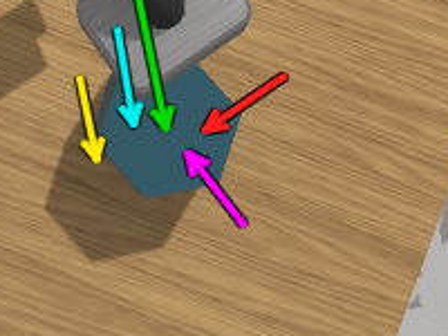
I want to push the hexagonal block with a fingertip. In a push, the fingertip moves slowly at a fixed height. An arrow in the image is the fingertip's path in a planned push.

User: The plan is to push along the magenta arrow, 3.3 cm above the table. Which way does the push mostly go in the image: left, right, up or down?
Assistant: up

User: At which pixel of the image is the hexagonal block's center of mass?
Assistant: [163, 126]

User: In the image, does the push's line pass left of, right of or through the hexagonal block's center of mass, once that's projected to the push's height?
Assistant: Through it

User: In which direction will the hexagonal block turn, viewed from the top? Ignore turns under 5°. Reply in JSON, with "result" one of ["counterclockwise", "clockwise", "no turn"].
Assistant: {"result": "no turn"}
